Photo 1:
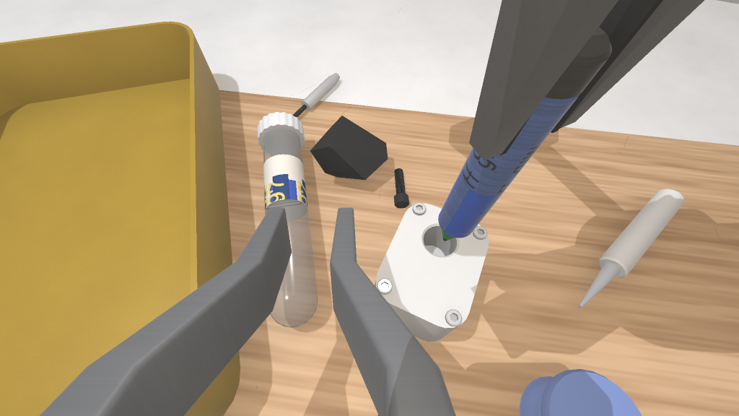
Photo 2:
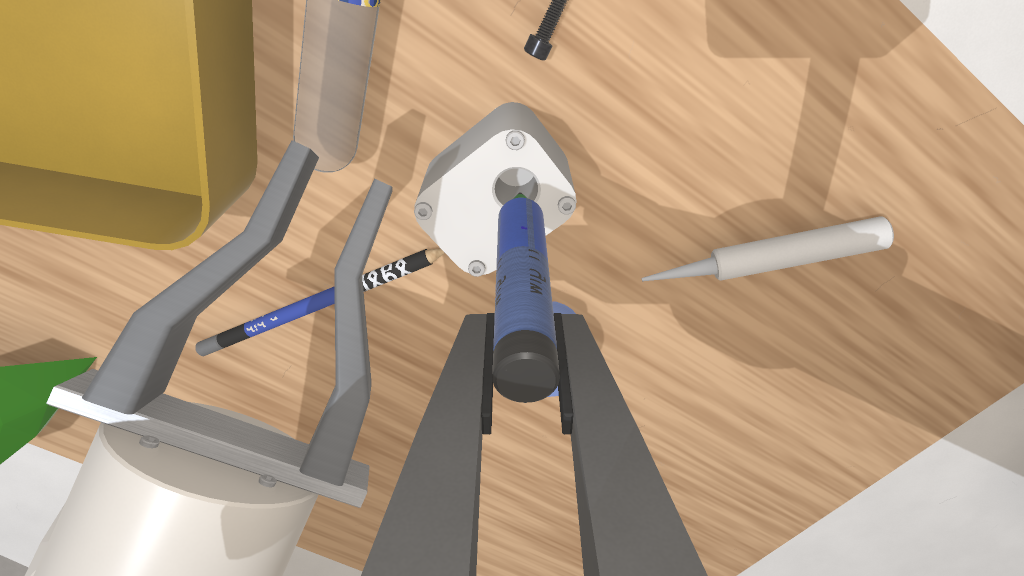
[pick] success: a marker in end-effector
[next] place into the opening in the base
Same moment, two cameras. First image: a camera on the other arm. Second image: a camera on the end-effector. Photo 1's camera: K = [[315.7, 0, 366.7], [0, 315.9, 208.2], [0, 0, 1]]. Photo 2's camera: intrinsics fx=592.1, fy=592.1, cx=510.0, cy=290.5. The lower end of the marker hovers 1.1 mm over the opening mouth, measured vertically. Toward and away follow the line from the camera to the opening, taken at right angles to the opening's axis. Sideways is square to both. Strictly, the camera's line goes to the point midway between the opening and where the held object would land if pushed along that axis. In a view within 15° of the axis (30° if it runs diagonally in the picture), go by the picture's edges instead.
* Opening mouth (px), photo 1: (440, 239)
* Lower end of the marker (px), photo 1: (444, 239)
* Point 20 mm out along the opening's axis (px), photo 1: (451, 219)
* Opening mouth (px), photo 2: (516, 190)
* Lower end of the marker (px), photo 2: (520, 194)
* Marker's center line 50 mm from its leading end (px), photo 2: (522, 266)
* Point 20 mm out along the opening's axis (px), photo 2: (516, 213)
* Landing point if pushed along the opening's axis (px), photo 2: (520, 192)
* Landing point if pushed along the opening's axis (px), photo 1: (444, 240)

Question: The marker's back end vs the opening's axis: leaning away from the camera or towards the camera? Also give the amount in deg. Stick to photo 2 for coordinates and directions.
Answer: Away, 2.2 degrees

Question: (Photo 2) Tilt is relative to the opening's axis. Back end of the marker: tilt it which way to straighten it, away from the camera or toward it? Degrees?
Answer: Toward the camera, 2.2°

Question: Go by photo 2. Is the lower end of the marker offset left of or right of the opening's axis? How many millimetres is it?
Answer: Right, 1 mm

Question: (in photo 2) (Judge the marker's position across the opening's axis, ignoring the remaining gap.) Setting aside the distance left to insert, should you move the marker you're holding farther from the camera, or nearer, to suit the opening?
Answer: Nearer

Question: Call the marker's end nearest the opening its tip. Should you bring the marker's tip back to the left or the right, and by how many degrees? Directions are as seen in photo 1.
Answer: The right, 2.0°
